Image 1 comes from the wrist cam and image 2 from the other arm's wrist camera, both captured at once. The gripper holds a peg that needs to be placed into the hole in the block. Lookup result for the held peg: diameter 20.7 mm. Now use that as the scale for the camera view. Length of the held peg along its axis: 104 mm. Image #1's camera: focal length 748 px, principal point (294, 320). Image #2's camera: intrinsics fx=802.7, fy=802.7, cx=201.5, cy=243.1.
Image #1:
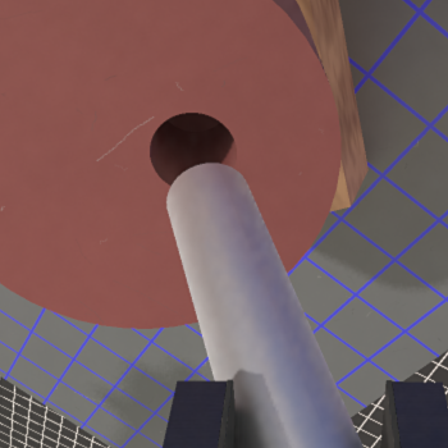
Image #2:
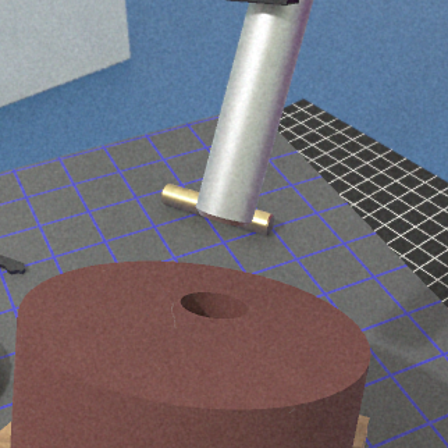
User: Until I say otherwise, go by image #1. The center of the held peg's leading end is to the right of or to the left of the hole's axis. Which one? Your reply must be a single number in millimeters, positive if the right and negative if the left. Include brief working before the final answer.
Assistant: Tip at (207, 196), hole at (193, 153)
Gap along the axis ≈ 30.6 mm
Pushed straight in, it lands at (206, 142)
Its miss has a component of 12.7 px to the right
Scale that way ≈ 3.6 px/mm
Offset = 12.7 / 3.6 = 3.5 mm
So: 3.5

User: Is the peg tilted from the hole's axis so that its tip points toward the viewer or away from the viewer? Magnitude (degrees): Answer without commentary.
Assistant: Toward, 3°

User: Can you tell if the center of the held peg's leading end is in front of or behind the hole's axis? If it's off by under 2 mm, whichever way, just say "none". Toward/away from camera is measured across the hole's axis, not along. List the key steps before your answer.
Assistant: Image #1: tip at (207, 196), hole at (193, 153)
Image #2: tip at (222, 219), hole at (214, 305)
Let g be the gap along the axis, d the offset away from image #1's camera, and s the offset to the right in image #1
s ≈ 3.5 mm
In image #1 it looks 10.2 mm out along the axis: 0.43 g + 0.9 d - 0.02 s = 10.2
In image #2 it looks 30.2 mm out along the axis: 0.93 g - 0.2 d + 0.32 s = 30.2
Solving: g = 30.6 mm, d = -3.2 mm
So: In front

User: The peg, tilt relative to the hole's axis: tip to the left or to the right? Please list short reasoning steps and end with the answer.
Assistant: Tip at (207, 196)
50 mm back along its center line: (254, 327)
If it were straight, that would be at (210, 321)
The difference has a component of 44.4 px to the right
At about 5.09 px/mm, that's 44.4 / 5.09 = 8.7 mm
Its tail end leans asin(8.7 / 50) = 10° that way, so its tip points to the left
So: Left
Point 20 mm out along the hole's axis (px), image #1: (193, 187)
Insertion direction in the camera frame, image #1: [-0.10, -0.62, 0.78]
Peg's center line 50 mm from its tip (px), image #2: (260, 79)
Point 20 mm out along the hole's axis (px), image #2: (221, 252)
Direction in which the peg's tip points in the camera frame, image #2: [-0.25, 0.95, 0.18]
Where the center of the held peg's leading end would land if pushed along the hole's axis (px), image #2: (211, 299)
